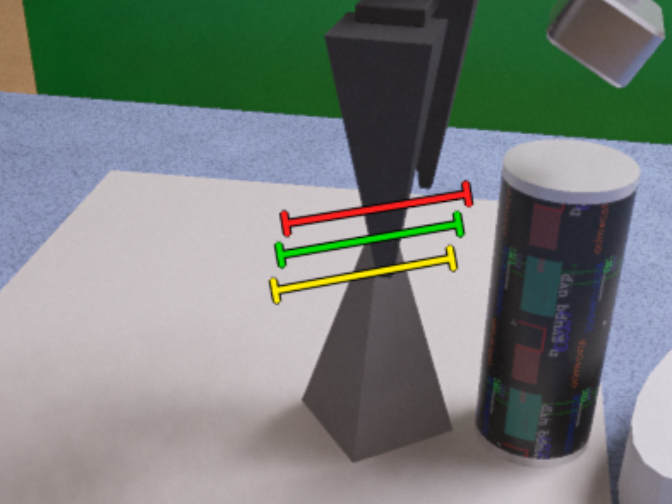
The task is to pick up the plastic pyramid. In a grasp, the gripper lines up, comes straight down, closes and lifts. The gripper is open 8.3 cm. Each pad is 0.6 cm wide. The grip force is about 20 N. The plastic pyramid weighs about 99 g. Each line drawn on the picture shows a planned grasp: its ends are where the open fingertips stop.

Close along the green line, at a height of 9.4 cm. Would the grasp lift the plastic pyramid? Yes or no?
Yes
